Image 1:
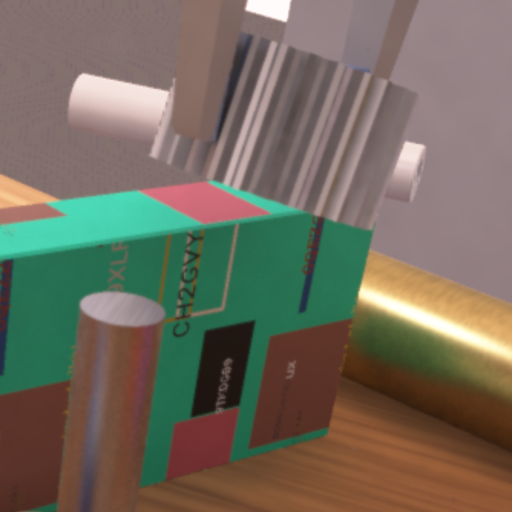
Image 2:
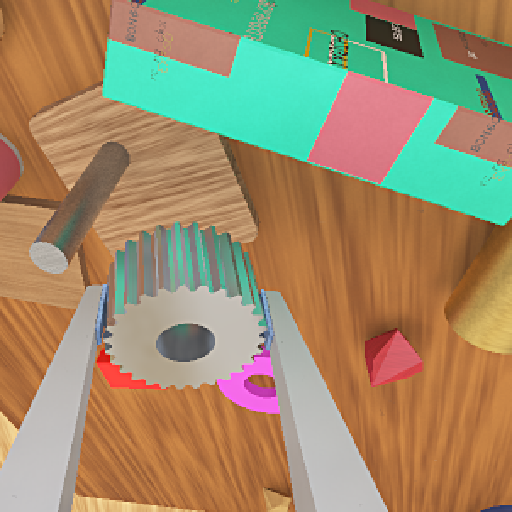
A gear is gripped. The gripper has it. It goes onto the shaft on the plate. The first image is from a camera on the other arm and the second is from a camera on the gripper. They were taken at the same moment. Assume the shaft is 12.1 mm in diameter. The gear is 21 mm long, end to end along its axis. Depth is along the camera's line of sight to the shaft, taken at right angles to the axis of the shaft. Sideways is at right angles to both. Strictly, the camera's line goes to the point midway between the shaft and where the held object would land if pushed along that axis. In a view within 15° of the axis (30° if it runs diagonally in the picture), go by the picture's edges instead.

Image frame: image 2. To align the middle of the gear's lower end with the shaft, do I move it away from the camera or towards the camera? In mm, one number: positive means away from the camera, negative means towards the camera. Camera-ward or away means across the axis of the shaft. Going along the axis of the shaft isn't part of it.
24

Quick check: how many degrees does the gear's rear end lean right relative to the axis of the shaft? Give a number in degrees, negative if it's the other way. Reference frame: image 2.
16

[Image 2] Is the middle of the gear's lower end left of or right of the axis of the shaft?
Right

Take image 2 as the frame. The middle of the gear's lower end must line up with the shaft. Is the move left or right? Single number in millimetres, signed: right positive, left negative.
-35
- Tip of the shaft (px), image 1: [122, 308]
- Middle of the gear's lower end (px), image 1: [260, 192]
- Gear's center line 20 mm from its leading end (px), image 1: [303, 67]
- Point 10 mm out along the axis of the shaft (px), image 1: [131, 240]
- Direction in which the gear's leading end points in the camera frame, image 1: [-0.30, 0.90, 0.31]
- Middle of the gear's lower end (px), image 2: [180, 280]
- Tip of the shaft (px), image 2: [48, 258]
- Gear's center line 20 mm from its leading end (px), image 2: [185, 339]
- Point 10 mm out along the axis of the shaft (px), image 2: [33, 280]
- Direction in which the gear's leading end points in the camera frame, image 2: [-0.05, -0.73, 0.68]
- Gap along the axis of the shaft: 8 mm
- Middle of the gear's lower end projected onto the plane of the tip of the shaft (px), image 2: [186, 261]
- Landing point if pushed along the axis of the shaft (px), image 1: [252, 237]
